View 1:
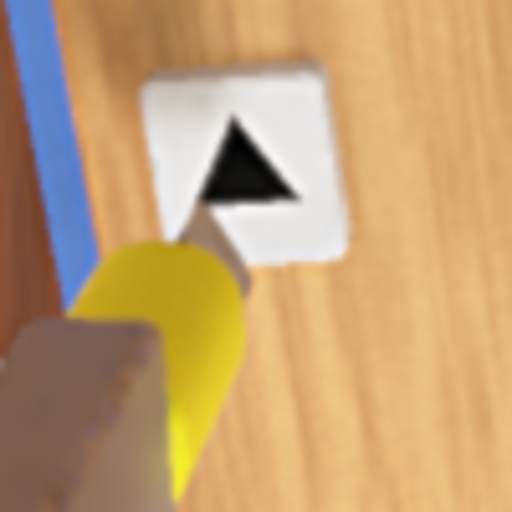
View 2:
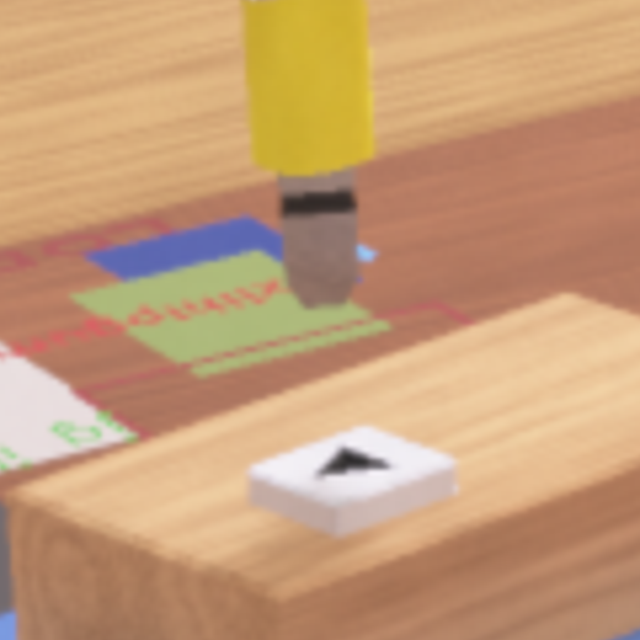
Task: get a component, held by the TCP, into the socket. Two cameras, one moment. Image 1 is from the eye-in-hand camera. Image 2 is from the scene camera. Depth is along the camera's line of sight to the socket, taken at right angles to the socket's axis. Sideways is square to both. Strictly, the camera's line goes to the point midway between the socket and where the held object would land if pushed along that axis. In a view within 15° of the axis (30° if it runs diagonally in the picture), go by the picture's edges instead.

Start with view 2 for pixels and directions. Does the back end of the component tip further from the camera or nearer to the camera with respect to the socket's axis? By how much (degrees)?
0.0 degrees
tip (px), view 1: [211, 236]
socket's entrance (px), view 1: [242, 174]
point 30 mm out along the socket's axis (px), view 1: [136, 371]
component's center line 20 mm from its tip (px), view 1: [134, 379]
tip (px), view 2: [322, 303]
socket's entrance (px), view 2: [351, 462]
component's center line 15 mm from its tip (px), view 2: [311, 122]
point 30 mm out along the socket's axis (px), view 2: [328, 102]
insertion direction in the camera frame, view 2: [0.04, 0.95, 0.31]
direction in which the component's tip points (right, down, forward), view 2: [0.04, 0.95, 0.31]
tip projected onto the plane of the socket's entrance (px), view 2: [333, 464]
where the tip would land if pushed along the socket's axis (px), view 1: [253, 157]
